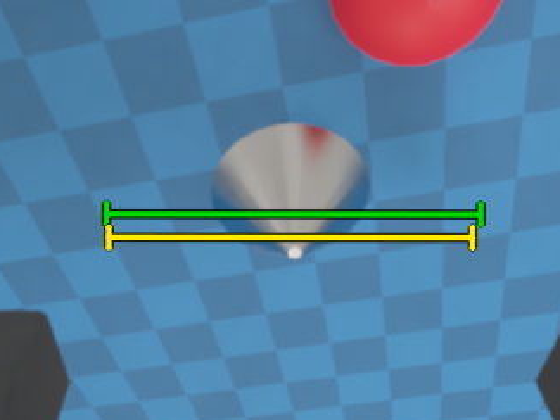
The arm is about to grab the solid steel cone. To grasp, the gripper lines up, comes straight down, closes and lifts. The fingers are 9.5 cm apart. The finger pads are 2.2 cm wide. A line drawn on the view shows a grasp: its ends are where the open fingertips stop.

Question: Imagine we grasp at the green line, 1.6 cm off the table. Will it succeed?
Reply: No.
